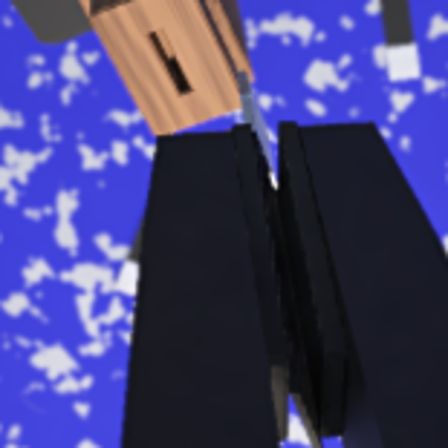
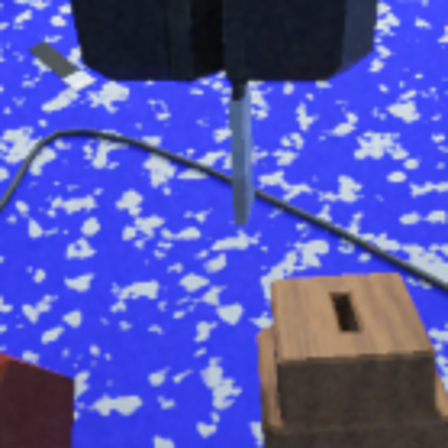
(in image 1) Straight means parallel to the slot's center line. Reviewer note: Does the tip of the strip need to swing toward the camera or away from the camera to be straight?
The tip needs to swing 2° away from the camera.
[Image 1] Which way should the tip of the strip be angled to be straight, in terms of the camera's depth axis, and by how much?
Away from the camera, 2°
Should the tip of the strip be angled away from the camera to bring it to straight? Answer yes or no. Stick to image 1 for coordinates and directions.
yes
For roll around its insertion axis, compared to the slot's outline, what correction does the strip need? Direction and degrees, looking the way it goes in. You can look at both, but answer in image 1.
Counterclockwise 5°
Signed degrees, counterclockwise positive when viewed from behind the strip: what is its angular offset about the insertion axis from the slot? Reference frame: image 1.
-5
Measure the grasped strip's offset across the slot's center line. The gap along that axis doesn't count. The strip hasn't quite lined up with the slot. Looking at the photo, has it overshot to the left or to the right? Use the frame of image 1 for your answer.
It has overshot to the right.
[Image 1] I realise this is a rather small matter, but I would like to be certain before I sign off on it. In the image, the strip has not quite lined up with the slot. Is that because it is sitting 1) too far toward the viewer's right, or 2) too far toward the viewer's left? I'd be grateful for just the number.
1
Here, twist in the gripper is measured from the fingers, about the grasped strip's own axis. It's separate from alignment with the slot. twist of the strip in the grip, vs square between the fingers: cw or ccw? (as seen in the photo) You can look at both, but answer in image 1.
ccw
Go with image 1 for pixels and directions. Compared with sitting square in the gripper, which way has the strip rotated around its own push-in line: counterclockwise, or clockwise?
It has rotated counterclockwise, by 15 degrees.
